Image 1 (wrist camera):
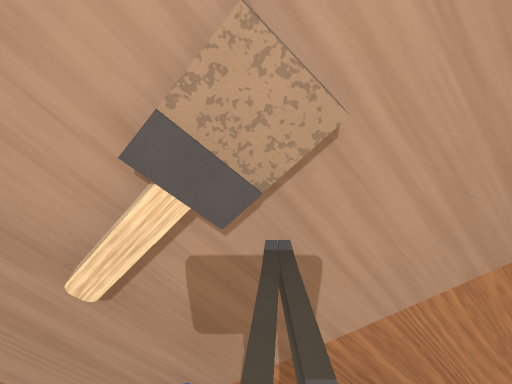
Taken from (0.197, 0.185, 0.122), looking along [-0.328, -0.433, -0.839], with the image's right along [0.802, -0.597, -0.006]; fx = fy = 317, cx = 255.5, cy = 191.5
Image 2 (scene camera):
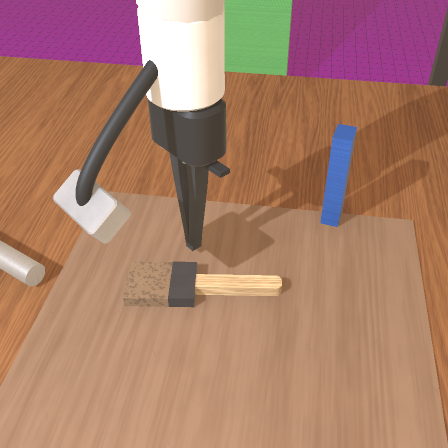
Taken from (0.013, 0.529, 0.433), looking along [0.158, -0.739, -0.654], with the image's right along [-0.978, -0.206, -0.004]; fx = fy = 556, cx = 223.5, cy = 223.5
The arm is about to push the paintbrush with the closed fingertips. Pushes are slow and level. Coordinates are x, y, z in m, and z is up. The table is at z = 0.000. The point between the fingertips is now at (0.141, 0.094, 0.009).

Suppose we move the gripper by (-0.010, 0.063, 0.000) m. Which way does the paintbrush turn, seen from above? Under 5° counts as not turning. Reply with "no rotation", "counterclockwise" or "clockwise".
no rotation
